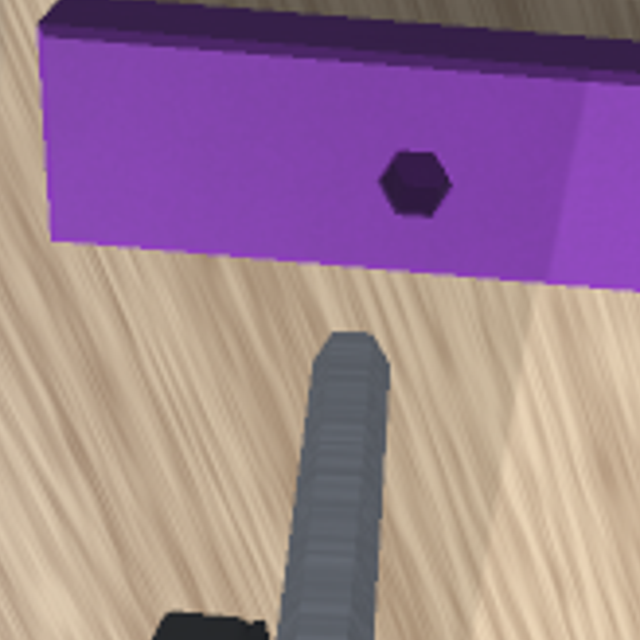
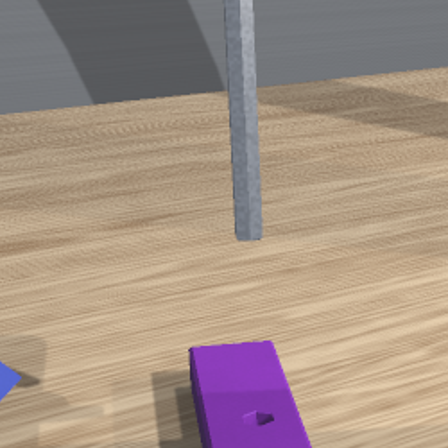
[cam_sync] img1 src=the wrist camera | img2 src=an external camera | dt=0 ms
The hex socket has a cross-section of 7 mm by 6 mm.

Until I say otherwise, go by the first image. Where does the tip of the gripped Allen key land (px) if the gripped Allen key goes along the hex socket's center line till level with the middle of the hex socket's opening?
(409, 177)
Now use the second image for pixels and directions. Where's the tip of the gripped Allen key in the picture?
(249, 238)
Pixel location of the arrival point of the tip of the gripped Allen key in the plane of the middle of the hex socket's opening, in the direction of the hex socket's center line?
(256, 419)
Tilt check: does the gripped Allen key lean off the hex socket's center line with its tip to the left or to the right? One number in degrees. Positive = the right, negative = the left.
0
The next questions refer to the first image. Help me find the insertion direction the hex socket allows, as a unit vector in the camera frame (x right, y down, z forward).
[0.09, -0.57, 0.82]
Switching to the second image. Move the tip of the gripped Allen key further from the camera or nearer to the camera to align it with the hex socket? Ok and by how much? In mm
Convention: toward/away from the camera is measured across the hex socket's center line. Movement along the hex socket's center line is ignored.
Further, 0.8 mm
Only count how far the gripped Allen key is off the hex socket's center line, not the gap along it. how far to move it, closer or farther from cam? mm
farther, 0.8 mm
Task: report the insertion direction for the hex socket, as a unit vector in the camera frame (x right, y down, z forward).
[-0.01, 0.93, 0.36]
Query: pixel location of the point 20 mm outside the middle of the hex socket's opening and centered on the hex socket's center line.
(255, 334)
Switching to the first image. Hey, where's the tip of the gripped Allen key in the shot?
(352, 361)
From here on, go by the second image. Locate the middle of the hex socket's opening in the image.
(258, 418)
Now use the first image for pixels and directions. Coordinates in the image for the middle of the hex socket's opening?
(416, 183)
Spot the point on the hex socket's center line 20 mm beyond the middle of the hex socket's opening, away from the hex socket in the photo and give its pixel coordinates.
(392, 263)
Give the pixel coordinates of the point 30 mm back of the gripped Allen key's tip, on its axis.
(333, 553)
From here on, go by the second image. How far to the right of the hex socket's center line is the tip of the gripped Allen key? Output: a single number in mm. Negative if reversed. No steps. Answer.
-0.5
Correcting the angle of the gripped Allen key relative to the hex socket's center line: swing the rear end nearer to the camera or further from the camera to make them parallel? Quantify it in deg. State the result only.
Nearer, 5 deg
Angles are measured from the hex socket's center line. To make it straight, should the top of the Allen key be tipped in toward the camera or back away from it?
It should be tipped 5 degrees in toward the camera.
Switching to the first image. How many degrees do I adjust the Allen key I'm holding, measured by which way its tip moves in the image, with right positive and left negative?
5°
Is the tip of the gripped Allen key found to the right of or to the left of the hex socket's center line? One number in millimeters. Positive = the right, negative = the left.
-0.8
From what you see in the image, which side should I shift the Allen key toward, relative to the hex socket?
The right
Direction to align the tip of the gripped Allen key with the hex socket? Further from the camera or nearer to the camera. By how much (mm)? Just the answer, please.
Further, 0.4 mm
